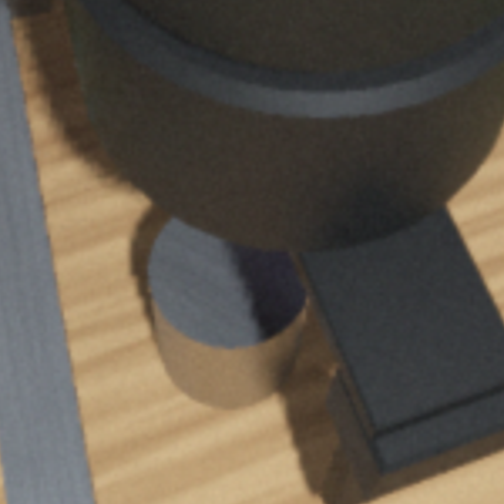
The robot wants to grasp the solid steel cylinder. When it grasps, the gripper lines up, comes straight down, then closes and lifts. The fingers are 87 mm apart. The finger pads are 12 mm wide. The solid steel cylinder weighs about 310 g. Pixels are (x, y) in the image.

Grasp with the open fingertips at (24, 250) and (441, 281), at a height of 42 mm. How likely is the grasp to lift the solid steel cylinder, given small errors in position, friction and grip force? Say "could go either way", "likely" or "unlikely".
could go either way
